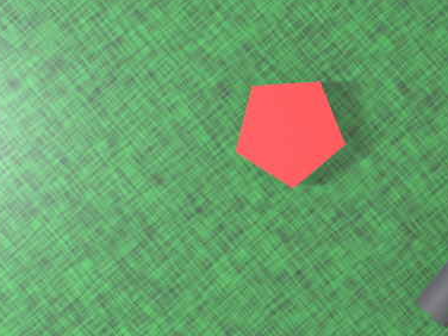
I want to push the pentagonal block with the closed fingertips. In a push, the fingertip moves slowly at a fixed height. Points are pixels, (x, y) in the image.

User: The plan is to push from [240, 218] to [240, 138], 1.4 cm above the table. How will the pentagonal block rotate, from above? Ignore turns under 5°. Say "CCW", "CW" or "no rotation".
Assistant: CW
